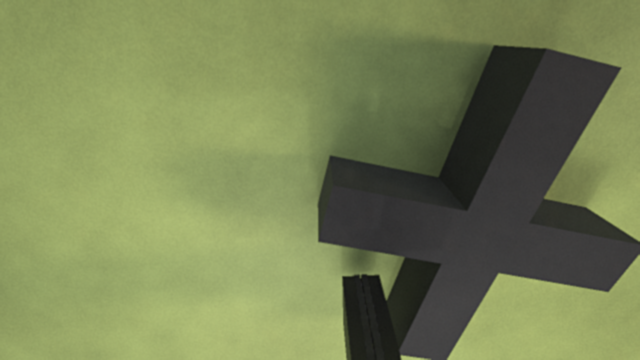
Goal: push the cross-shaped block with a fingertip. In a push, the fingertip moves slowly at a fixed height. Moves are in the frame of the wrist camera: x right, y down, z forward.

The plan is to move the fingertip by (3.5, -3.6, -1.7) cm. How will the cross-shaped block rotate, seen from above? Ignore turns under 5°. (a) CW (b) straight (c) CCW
a

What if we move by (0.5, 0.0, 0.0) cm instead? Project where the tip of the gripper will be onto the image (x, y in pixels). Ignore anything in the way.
(374, 298)

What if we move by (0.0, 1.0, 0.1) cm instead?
(359, 327)
